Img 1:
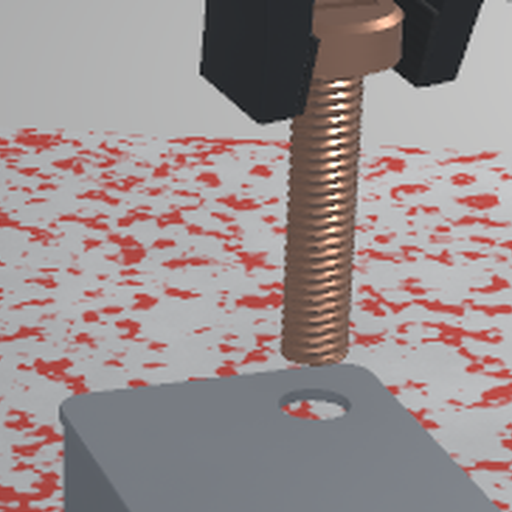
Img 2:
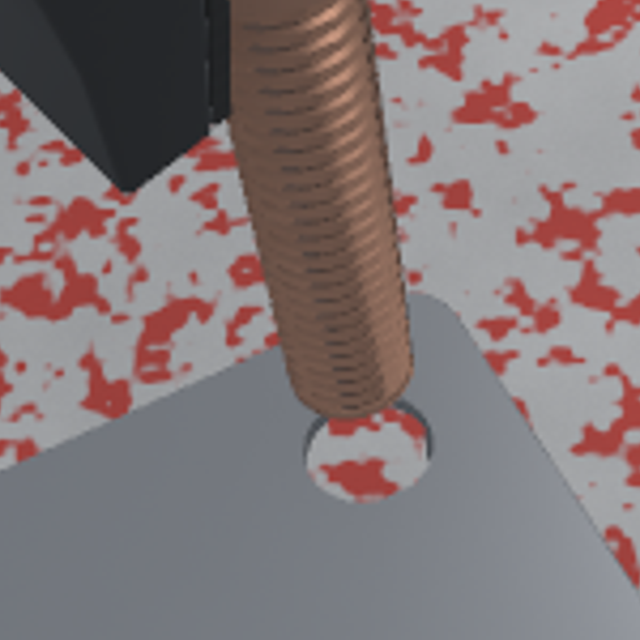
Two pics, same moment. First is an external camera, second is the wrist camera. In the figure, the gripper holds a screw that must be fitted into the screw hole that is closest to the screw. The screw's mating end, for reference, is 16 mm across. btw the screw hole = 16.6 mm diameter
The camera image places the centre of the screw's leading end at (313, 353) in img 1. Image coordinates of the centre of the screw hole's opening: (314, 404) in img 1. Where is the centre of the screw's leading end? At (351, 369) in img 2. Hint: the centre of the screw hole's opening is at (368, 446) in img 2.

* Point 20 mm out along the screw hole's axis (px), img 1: (318, 323)
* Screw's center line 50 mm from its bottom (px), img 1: (324, 144)
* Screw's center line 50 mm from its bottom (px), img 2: (295, 64)
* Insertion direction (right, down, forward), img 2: [0.12, 0.46, 0.88]
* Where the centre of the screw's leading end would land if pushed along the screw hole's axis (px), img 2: (359, 418)
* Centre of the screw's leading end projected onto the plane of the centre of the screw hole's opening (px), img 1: (311, 395)
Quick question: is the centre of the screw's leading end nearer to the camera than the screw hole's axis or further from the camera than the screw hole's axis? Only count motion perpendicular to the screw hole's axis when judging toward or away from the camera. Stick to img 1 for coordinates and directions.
Further
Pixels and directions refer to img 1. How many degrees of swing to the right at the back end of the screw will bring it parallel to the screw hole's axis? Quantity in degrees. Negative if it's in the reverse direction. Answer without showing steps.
0
